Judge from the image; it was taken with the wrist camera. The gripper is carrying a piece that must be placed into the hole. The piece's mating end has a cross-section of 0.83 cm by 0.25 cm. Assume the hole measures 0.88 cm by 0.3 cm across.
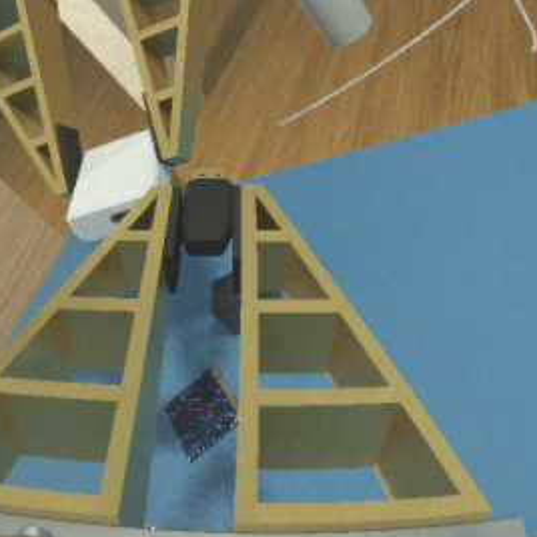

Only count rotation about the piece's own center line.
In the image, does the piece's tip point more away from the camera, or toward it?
away
